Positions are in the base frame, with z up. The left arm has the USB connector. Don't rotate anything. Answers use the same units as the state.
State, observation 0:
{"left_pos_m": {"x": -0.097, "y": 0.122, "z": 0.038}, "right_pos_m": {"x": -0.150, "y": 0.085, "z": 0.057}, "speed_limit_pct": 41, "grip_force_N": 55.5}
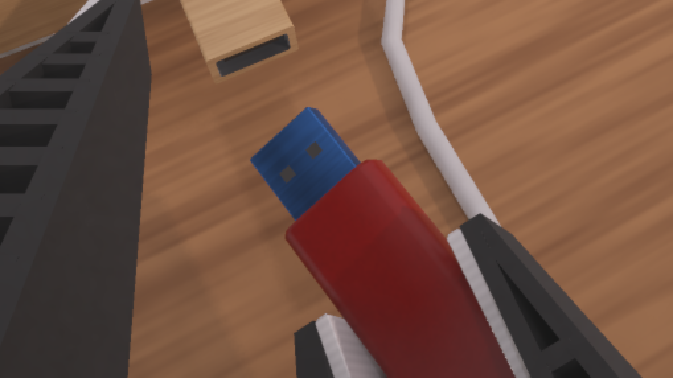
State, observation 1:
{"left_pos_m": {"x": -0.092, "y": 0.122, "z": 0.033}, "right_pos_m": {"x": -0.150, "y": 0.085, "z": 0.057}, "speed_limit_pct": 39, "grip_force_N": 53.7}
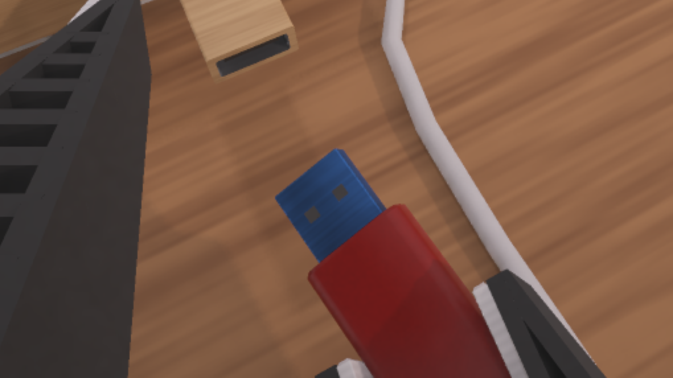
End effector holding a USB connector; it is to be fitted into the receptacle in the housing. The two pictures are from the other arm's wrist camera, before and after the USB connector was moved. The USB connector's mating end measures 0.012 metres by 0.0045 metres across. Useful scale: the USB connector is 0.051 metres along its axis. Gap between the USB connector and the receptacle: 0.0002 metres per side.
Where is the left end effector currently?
{"x": -0.092, "y": 0.122, "z": 0.033}

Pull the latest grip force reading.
53.7 N

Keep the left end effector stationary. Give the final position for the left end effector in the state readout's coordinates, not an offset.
{"x": -0.092, "y": 0.122, "z": 0.033}

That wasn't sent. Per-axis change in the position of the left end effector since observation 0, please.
{"x": 0.005, "y": 0.000, "z": -0.005}
